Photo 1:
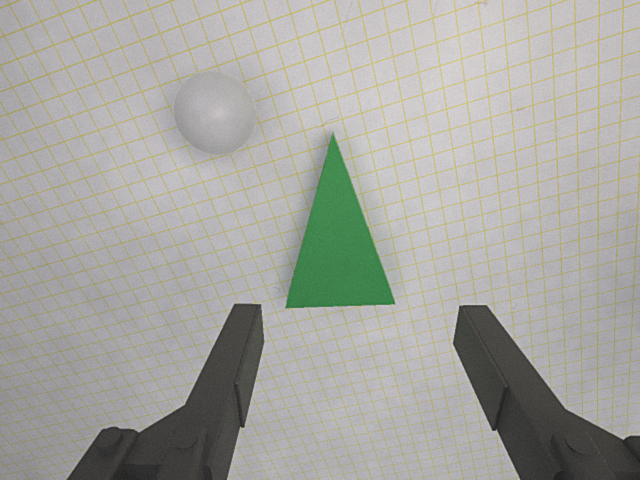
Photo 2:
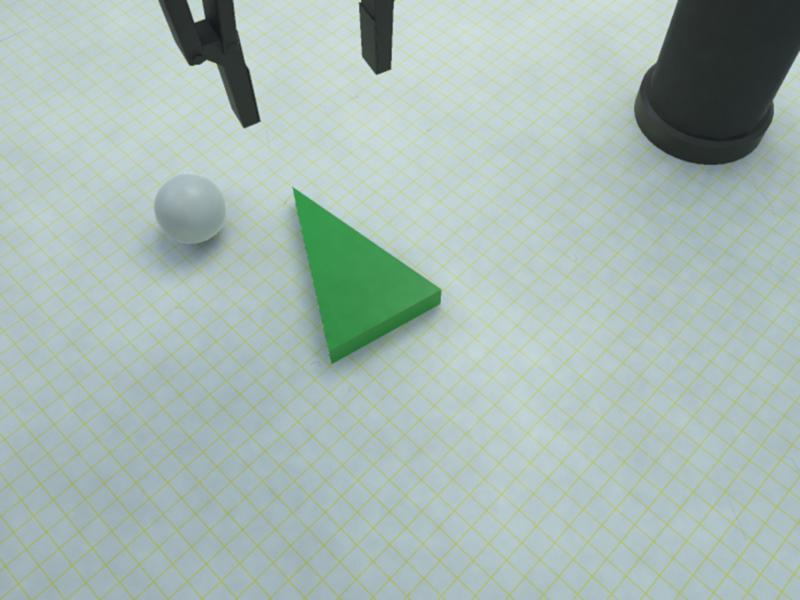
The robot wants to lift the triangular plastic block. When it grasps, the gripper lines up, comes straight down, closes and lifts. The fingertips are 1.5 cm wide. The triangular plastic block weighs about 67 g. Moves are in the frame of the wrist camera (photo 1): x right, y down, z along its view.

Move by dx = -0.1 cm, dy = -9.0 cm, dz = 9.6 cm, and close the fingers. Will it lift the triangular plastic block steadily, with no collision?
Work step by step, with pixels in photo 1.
Open fingertips: (286, 132) and (393, 131)
Their height above the table: 0.9 cm
Way in: clear.
The fingers overlap it by 0.8 cm from their tips.
Width at the pads: 0.3 cm
Once gripped, the pads press on it about 20° from head-on.
Weight: about 67 g
Center of mass: (337, 250), 7.3 cm horizontally from the middle of where it's gripped
The pads can hold that.
Answer: Yes

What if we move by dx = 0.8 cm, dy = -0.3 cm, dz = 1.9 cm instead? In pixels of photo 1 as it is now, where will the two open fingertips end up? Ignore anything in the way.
(292, 305) and (459, 306)
